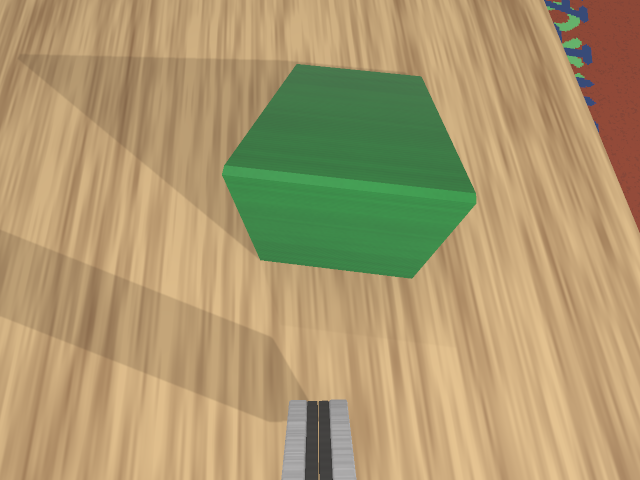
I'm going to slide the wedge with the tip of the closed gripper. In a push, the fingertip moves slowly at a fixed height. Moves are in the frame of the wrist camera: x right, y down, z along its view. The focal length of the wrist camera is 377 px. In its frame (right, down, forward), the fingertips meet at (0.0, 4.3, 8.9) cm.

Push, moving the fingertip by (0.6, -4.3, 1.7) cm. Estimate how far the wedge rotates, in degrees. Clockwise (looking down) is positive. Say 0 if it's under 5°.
0
